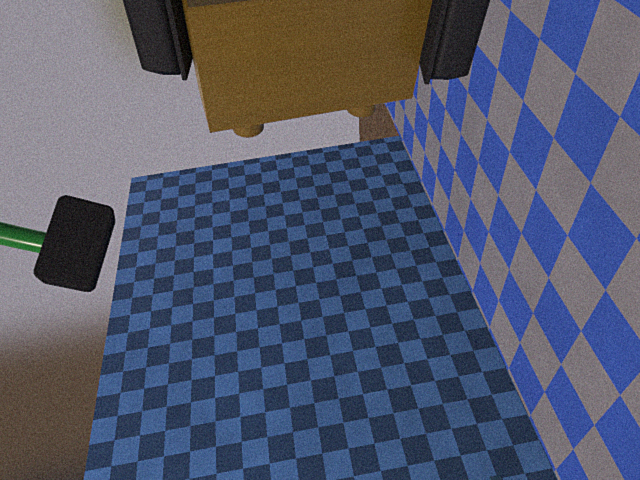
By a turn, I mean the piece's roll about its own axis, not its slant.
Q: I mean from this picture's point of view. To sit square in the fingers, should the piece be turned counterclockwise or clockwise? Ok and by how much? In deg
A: clockwise, 16 deg
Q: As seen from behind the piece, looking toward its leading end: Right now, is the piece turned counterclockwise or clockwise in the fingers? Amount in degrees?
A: counterclockwise, 16 deg
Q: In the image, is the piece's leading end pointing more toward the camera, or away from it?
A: away
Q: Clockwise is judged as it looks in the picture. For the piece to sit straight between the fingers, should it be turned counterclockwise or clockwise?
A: clockwise
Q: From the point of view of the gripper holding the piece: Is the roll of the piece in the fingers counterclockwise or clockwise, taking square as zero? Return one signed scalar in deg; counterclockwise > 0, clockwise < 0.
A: 16
